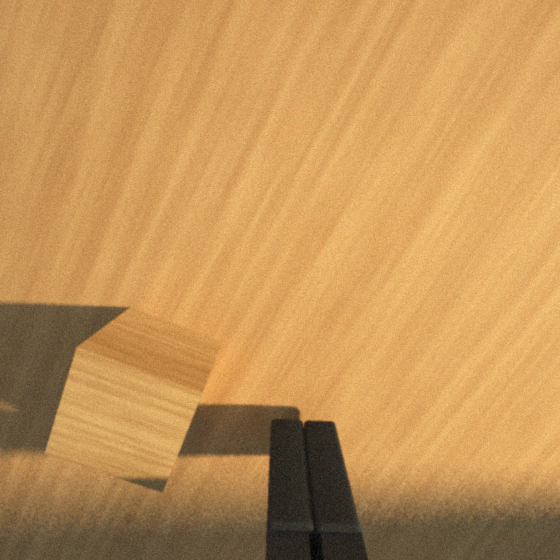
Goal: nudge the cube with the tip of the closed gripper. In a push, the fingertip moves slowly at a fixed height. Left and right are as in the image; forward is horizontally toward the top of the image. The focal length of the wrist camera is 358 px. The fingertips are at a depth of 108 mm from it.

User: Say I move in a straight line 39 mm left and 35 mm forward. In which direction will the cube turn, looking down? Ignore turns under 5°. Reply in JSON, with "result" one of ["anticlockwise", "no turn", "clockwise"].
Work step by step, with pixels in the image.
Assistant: The push goes from (301, 445) to (164, 337).
In the image, it goes mostly left.
The center of mass is at (145, 390). Projected to the push's height, it's at (154, 376).
The push's line passes above the center of mass.
Pushing left, above the center of mass, turns it counterclockwise.
Answer: {"result": "anticlockwise"}

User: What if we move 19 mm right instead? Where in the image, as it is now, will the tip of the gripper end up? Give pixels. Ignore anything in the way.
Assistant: (364, 445)

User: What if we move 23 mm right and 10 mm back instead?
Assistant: (376, 473)
